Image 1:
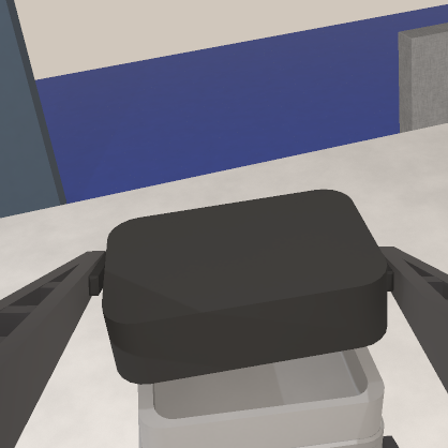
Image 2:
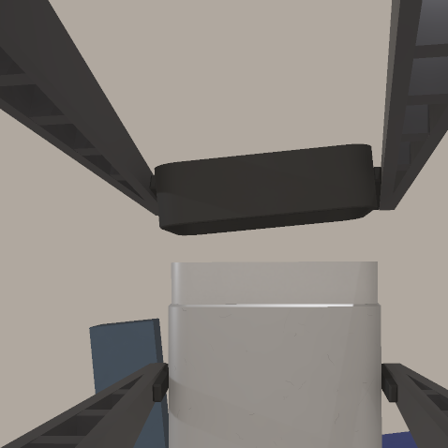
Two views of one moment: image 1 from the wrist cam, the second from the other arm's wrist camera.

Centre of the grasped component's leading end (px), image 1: (244, 305)
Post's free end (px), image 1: (254, 357)
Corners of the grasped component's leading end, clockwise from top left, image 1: (120, 275), (345, 239), (397, 342), (115, 391)
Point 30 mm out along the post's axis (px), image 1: (253, 244)
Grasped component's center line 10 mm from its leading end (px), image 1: (240, 269)
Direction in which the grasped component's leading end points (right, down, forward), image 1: [0.11, 0.89, 0.43]
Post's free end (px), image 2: (273, 263)
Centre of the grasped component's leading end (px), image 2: (268, 222)
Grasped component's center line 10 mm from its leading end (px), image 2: (265, 186)
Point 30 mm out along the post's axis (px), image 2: (273, 152)
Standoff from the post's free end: 11 mm
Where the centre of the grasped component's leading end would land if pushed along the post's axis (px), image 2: (269, 263)
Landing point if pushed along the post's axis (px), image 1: (245, 345)

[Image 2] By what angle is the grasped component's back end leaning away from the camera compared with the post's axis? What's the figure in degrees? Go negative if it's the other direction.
0

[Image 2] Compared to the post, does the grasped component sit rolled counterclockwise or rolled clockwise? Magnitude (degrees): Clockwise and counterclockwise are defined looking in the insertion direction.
1° clockwise

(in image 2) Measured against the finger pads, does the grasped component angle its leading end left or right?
Right

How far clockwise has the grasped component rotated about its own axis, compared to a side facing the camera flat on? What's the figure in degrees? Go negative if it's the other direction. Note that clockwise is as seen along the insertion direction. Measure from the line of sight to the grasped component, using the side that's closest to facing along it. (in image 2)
1

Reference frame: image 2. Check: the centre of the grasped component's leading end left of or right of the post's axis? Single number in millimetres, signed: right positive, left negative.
-1

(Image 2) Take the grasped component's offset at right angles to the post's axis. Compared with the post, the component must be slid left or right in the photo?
Right

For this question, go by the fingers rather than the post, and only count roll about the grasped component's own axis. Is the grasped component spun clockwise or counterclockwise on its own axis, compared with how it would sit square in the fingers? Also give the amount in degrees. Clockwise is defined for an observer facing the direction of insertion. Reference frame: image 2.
7° counterclockwise

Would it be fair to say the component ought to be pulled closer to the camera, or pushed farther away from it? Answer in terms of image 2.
pulled

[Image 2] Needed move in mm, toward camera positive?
4 mm

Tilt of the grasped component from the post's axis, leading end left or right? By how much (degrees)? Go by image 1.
5° right

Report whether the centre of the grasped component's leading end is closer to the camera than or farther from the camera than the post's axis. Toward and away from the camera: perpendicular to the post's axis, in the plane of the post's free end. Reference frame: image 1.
Farther

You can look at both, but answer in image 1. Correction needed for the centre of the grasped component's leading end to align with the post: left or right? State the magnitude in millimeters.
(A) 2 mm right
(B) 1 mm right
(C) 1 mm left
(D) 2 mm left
A

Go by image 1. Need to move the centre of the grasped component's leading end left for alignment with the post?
No
